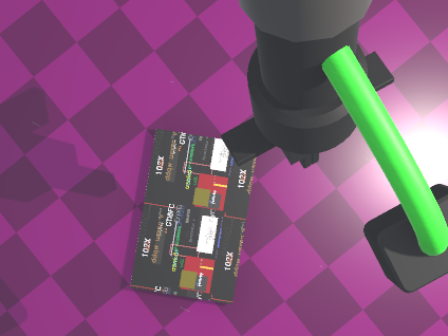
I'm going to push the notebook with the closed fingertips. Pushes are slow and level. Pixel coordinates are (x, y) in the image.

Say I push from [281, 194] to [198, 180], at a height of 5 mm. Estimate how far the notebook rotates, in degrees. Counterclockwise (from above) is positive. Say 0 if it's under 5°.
29

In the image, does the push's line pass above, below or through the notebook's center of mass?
Above it

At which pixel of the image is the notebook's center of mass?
[194, 216]

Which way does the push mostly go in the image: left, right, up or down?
left
